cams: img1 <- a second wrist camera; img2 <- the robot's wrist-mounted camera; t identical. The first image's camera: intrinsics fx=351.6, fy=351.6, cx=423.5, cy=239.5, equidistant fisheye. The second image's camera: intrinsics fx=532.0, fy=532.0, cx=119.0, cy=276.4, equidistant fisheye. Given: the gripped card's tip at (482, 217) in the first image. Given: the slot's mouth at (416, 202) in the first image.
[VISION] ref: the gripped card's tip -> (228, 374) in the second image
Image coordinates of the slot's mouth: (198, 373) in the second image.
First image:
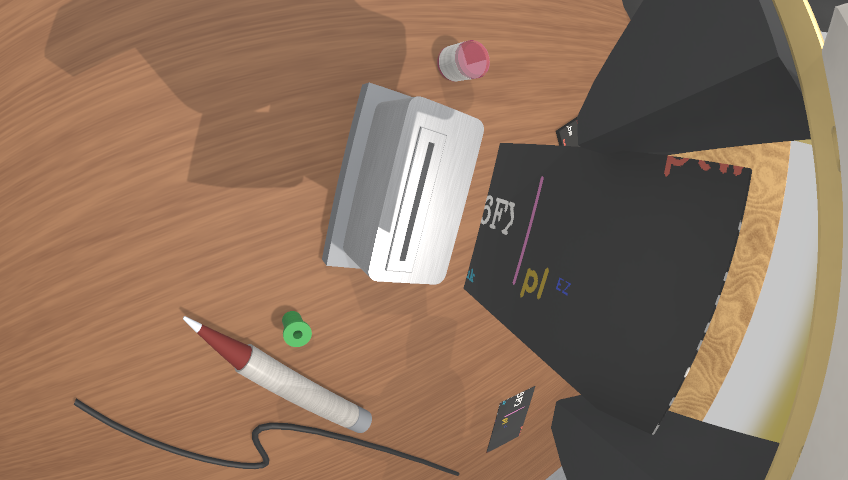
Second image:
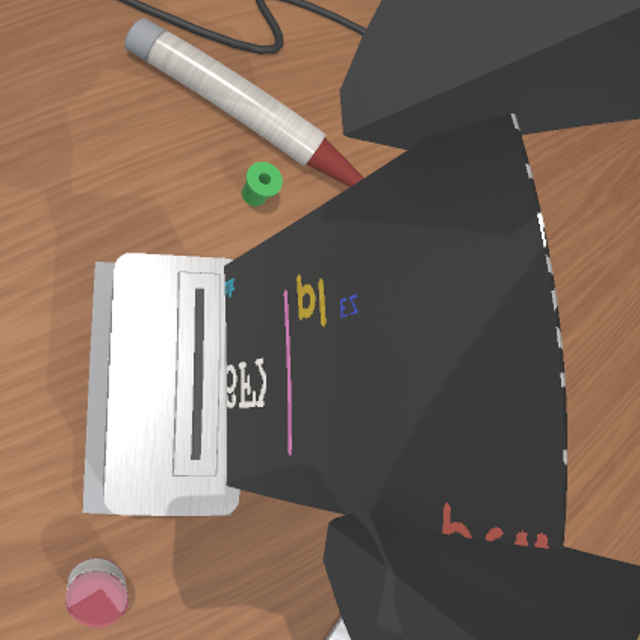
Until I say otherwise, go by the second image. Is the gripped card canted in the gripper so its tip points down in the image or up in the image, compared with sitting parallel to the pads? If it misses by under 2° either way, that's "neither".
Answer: down
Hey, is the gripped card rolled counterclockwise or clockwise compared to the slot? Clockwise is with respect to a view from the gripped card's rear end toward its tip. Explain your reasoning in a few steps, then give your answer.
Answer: Across its tip, its midline runs from (225, 271) to (227, 480)
Matched to the slot, that would run from (228, 271) to (225, 480)
So it's rolled about 2° counterclockwise
Answer: counterclockwise
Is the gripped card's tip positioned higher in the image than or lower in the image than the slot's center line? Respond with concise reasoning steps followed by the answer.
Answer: Tip at (228, 374), slot at (198, 373)
Gap along the axis ≈ 44.5 mm
Pushed straight in, it lands at (195, 384)
Its miss has a component of 11.3 px down in the image
Scale that way ≈ 3.08 px/mm
Offset = 11.3 / 3.08 = 3.7 mm
Answer: lower
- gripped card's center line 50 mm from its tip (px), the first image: (579, 260)
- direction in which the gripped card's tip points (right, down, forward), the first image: [-0.32, -0.26, 0.91]
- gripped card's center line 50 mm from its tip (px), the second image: (362, 348)
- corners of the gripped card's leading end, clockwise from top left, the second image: (223, 271), (227, 271), (229, 480), (226, 480)
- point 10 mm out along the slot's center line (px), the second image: (204, 370)
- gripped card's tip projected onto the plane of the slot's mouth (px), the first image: (420, 195)
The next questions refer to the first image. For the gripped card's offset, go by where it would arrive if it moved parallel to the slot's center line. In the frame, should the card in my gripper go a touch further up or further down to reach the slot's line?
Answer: down
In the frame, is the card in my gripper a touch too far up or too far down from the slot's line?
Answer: up
